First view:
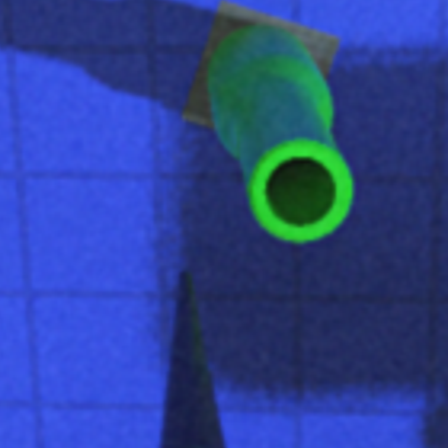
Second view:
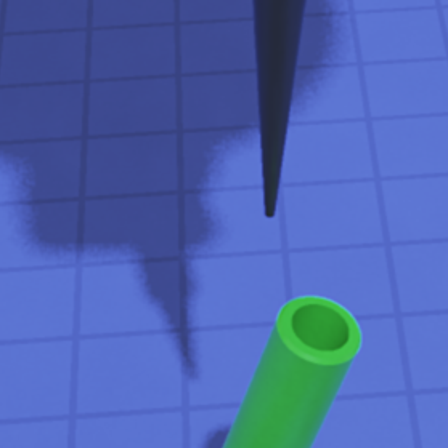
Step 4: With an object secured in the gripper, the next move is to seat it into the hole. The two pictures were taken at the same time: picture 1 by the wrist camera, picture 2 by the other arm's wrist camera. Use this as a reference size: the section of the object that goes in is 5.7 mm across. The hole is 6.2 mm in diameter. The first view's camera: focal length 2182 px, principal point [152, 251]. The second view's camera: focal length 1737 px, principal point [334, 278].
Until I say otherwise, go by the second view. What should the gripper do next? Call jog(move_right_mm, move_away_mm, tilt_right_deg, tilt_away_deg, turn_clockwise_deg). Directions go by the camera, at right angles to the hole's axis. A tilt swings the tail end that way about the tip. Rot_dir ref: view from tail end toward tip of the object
jog(9.3, -7.6, 12, 5, 0)
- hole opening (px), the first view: [300, 191]
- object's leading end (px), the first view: [184, 276]
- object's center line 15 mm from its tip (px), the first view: [188, 361]
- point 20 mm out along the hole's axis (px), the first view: [317, 240]
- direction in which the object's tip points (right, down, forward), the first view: [-0.01, -0.43, 0.90]
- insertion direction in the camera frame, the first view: [0.00, -0.22, 0.98]
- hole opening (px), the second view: [320, 327]
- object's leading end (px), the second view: [269, 213]
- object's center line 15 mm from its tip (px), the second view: [274, 107]
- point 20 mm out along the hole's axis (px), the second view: [379, 195]
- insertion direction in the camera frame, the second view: [-0.28, 0.64, 0.71]
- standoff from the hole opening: 5 mm
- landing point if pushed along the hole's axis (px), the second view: [257, 244]
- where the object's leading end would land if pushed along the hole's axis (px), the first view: [183, 264]
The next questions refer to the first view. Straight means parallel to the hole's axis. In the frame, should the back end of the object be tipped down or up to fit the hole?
up
